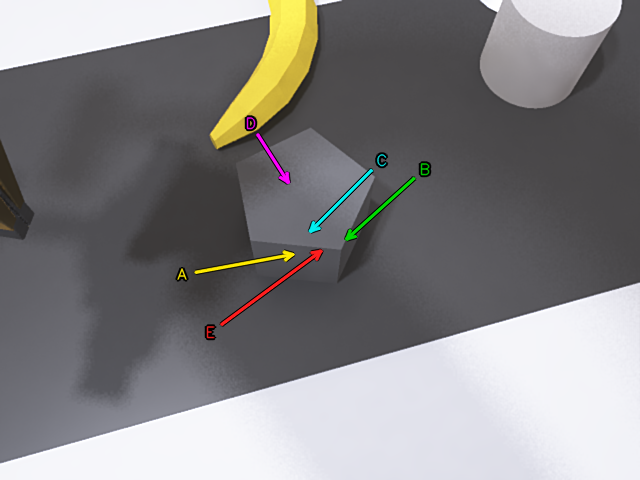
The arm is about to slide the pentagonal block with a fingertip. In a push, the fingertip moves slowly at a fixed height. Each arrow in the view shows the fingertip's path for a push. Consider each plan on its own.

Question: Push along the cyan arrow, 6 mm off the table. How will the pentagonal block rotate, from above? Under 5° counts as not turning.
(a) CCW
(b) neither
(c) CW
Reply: c

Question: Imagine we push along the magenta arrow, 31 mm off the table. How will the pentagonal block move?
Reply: It slides along with almost no turn.
